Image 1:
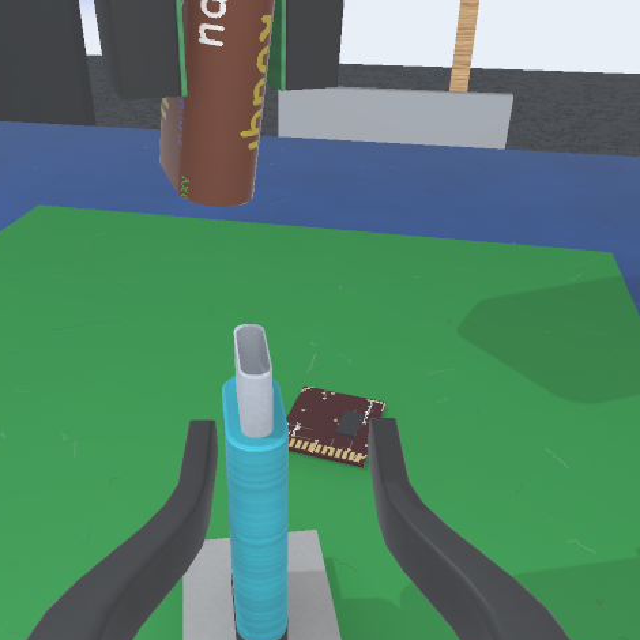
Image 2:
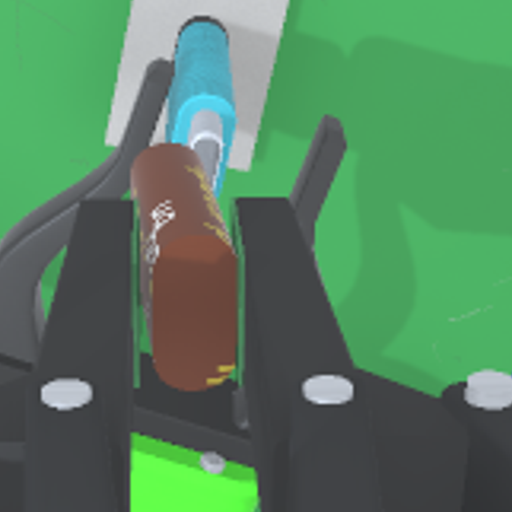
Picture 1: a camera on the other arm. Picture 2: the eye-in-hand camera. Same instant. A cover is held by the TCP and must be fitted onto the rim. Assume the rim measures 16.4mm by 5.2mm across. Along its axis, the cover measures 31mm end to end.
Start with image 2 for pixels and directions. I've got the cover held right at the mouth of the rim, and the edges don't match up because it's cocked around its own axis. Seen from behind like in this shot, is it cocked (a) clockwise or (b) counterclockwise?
b
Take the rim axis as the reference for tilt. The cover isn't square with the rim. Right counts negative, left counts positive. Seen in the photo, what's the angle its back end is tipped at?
-7°
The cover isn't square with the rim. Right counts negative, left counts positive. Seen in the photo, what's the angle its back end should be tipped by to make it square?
7°
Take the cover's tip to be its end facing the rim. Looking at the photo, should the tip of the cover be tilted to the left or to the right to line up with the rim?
To the right.
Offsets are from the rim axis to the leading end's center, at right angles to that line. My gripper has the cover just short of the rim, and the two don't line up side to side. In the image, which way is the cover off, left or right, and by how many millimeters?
Left, 5 mm
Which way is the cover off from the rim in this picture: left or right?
left
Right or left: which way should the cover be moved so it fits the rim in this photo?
right
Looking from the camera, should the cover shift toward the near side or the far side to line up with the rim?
Far side
